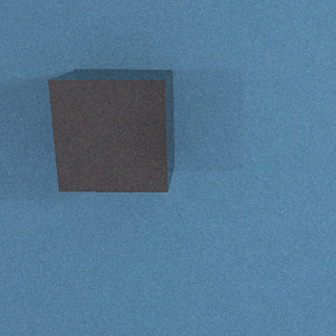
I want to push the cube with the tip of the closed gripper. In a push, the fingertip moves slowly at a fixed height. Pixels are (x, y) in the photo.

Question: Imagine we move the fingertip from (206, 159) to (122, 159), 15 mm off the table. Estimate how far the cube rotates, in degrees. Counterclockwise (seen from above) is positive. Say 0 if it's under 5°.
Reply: -48
